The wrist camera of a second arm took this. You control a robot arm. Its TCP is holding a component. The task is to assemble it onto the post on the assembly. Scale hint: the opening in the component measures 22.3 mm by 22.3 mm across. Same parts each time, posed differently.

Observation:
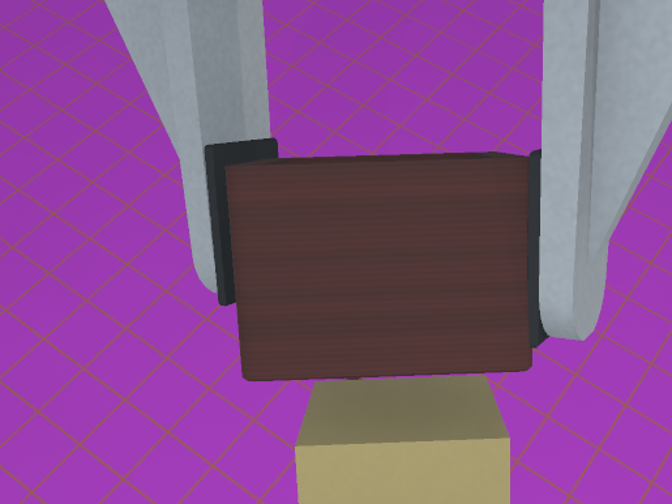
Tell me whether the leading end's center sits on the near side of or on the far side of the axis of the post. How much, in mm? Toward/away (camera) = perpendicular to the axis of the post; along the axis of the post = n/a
far side, 1.9 mm
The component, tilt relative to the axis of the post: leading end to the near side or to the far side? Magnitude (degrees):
0 degrees
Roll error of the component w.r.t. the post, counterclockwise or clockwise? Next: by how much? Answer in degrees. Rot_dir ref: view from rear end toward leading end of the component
0 degrees
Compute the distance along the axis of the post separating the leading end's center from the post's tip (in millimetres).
7.3 mm

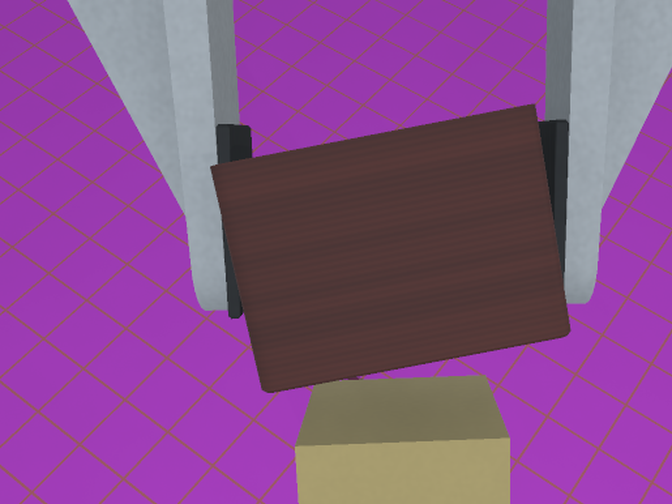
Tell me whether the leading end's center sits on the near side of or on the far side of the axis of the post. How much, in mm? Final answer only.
near side, 3.9 mm
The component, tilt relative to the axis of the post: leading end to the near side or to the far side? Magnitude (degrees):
near side, 2 degrees
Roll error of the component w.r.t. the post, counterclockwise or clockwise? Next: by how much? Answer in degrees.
0 degrees
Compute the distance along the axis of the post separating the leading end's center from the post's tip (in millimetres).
9.5 mm

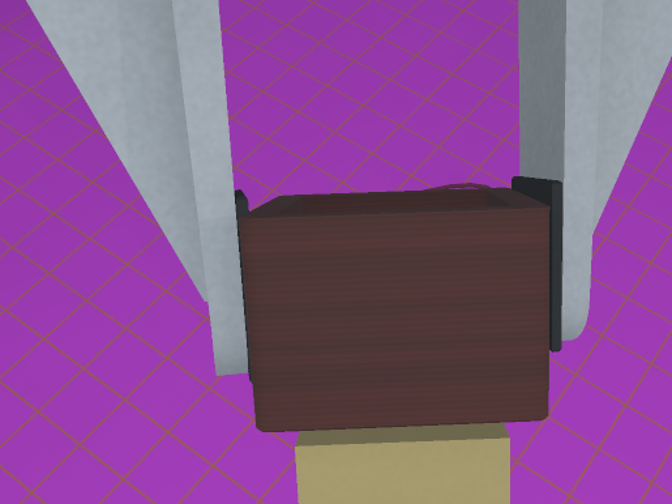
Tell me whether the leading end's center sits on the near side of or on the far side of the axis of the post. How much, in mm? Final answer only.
0.0 mm
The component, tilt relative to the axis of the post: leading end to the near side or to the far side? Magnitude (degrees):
0 degrees
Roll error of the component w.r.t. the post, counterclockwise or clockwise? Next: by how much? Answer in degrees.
0 degrees
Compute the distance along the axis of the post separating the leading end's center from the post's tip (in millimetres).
2.8 mm

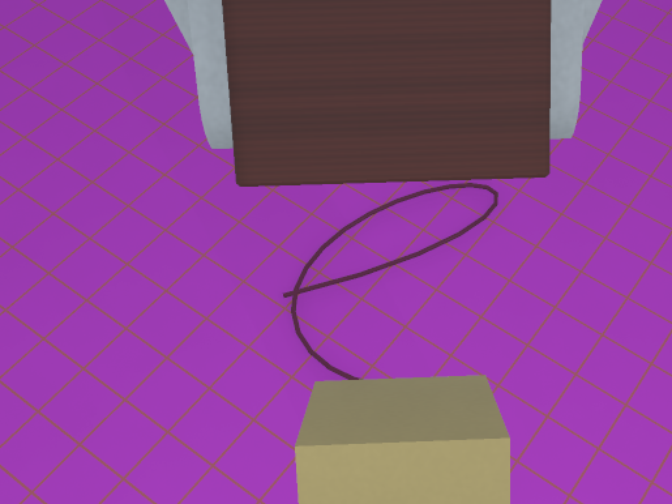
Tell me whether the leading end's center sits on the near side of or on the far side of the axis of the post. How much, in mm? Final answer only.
0.0 mm
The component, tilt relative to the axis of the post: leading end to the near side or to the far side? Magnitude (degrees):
0 degrees
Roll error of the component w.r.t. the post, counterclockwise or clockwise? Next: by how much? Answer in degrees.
0 degrees
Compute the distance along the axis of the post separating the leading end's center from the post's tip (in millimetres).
26.2 mm

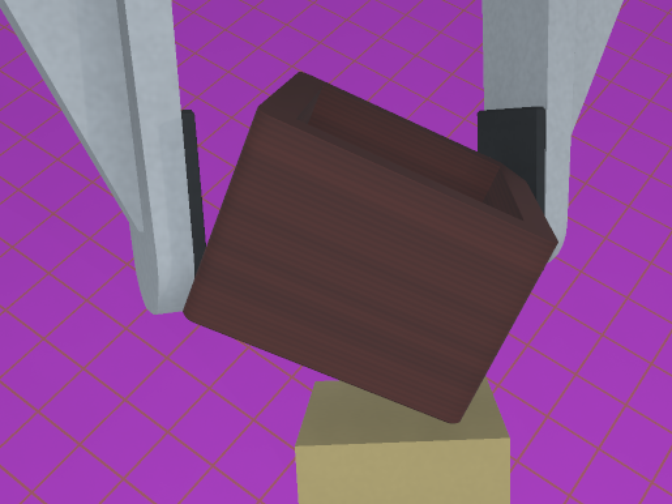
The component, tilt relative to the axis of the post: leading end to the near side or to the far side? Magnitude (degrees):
far side, 12 degrees
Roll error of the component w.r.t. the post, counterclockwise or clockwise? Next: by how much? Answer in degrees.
counterclockwise, 1 degree
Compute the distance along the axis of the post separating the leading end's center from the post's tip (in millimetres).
10.9 mm
